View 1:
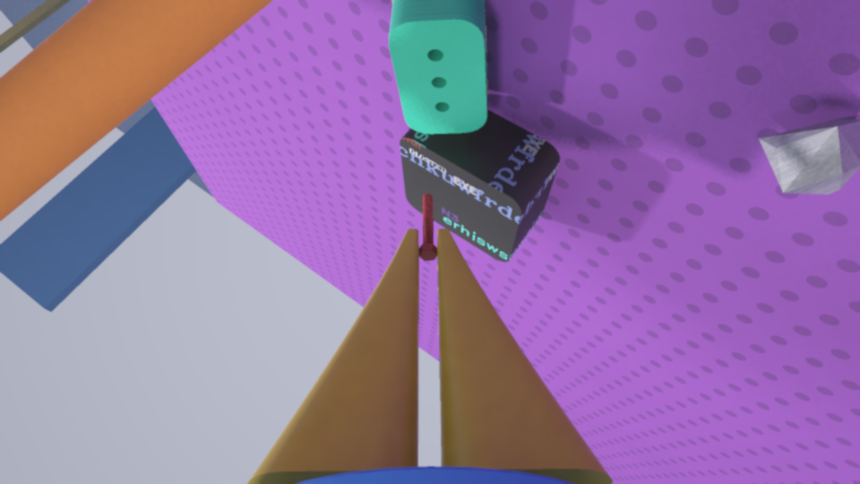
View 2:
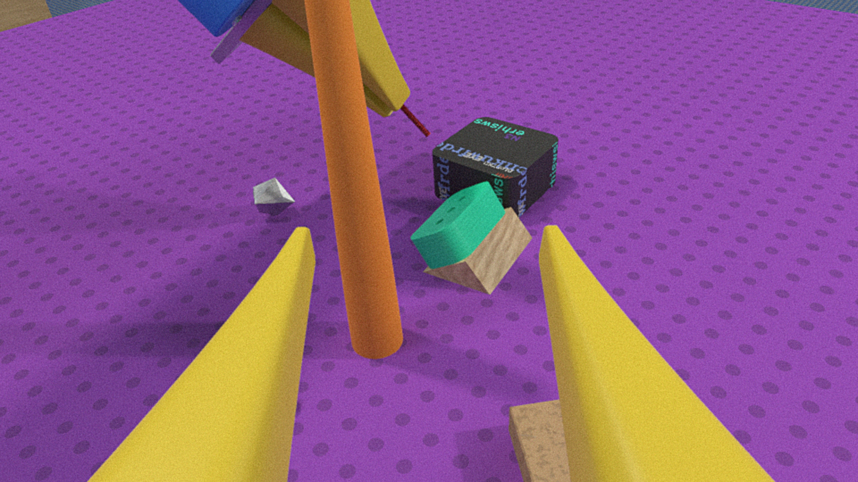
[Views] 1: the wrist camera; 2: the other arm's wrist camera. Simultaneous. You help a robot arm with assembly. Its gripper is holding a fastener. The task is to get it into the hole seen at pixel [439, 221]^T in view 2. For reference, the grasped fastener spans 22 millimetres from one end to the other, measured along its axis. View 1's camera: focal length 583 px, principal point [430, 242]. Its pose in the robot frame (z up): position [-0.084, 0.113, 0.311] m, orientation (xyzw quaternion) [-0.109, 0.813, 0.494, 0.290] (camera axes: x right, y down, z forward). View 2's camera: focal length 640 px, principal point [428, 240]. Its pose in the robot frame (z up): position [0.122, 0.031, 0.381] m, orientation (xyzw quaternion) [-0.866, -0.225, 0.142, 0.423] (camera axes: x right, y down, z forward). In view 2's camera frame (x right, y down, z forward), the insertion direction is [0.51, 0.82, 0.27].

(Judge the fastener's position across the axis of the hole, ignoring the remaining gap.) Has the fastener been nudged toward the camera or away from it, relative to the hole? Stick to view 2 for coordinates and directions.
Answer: Away from it
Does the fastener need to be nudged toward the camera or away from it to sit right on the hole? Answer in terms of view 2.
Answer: Toward it
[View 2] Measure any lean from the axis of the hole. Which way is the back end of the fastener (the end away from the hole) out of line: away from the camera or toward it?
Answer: Toward it
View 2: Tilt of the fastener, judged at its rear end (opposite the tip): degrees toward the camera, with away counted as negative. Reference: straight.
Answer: 6.2°
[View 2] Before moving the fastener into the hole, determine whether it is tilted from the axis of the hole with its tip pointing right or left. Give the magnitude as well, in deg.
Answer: 12.0 deg right
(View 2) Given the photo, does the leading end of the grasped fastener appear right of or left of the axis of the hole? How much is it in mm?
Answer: 16 mm right
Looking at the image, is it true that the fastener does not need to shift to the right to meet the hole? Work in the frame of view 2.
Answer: Yes
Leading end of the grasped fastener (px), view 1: [427, 196]
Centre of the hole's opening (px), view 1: [435, 55]
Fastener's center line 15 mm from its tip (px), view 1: [428, 235]
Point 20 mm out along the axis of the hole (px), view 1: [432, 109]
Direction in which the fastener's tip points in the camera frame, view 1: [-0.01, -0.74, 0.67]
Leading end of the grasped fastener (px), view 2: [428, 135]
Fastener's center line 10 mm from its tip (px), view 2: [413, 119]
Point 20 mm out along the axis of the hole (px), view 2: [416, 184]
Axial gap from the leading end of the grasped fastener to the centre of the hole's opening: 34 mm
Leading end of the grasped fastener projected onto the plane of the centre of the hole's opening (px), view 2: [465, 197]
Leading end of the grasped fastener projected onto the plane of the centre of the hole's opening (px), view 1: [433, 106]
